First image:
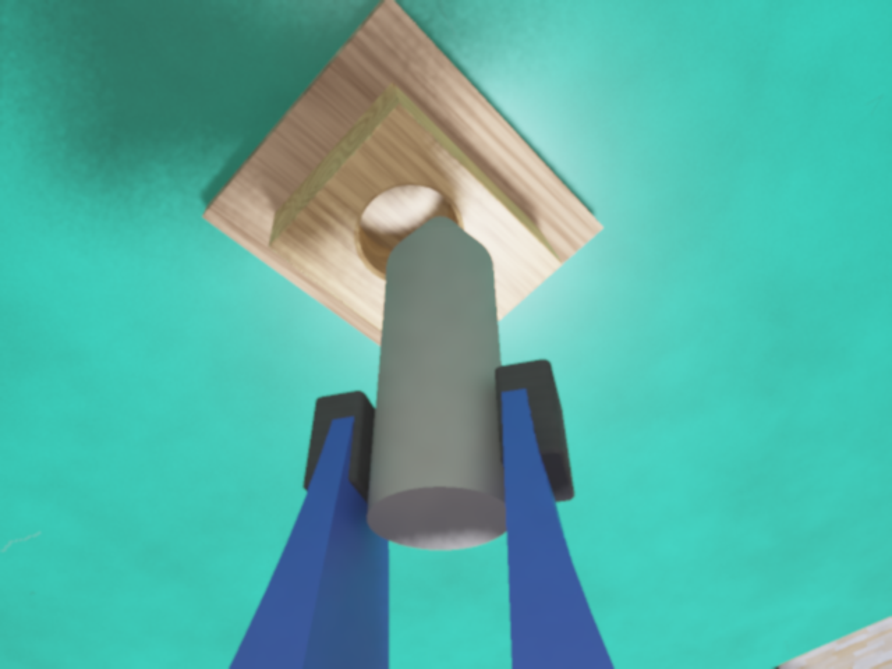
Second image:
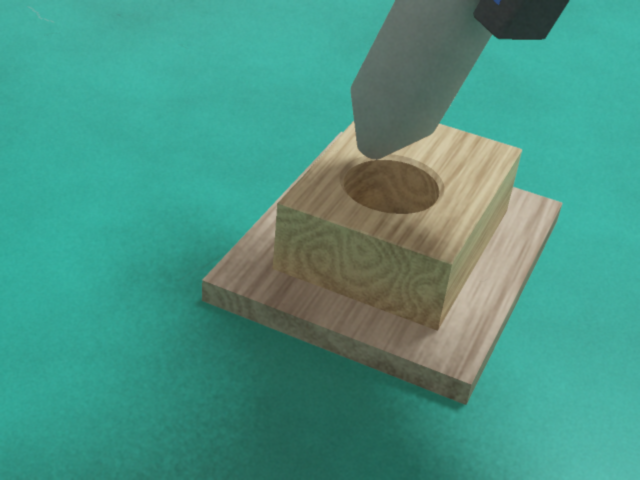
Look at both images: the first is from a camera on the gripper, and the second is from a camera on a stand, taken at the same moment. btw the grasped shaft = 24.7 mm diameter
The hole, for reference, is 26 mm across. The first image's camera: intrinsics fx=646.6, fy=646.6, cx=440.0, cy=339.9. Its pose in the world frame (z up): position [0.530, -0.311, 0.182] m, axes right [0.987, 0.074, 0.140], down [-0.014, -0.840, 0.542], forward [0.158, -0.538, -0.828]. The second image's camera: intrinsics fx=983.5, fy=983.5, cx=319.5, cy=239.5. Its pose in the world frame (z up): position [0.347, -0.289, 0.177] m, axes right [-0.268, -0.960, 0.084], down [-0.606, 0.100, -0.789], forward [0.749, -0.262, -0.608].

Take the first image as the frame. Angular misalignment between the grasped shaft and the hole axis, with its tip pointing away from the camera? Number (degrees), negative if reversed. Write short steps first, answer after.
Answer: Tip at (440, 228)
50 mm back along its center line: (440, 396)
If it were straight, that would be at (479, 339)
The difference has a component of 52.2 px farther from the camera
At about 4.27 px/mm, that's 52.2 / 4.27 = 12.2 mm
Its tail end leans asin(12.2 / 50) = 14° that way, so its tip points closer to the camera
=> -14

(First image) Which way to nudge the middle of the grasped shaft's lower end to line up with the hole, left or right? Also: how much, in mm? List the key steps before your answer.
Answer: Tip at (440, 228), hole at (410, 236)
Gap along the axis ≈ 6.5 mm
Pushed straight in, it lands at (436, 218)
Its miss has a component of 30.8 px right
Scale that way ≈ 3.94 px/mm
Offset = 30.8 / 3.94 = 7.8 mm
=> left, 7.8 mm

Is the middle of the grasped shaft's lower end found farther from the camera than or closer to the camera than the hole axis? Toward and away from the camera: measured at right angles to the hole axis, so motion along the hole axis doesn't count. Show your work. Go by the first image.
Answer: The first image: tip at (440, 228), hole at (410, 236)
The second image: tip at (369, 150), hole at (392, 182)
Let g be the gap along the axis, d the offset away from the first image's camera, and s the offset to the right in the first image
s ≈ 7.8 mm
In the first image it looks -0.1 mm out along the axis: 0.42 g + 0.91 d - 0.05 s = -0.1
In the second image it looks 7.6 mm out along the axis: 0.83 g + 0.38 d + 0.41 s = 7.6
Solving: g = 6.5 mm, d = -2.7 mm
=> closer
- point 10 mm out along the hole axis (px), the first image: (414, 253)
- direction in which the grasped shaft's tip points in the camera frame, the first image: [0.00, -0.77, 0.64]
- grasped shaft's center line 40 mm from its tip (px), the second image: (438, 25)
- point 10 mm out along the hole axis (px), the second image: (396, 151)
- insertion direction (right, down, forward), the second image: [-0.08, 0.79, 0.61]
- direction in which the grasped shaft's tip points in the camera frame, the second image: [-0.39, 0.71, 0.58]
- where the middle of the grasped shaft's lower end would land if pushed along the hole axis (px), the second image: (366, 170)

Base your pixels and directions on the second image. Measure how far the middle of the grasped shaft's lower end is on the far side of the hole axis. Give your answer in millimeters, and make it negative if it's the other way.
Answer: 4.1

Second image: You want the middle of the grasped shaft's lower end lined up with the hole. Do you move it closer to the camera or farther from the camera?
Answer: closer
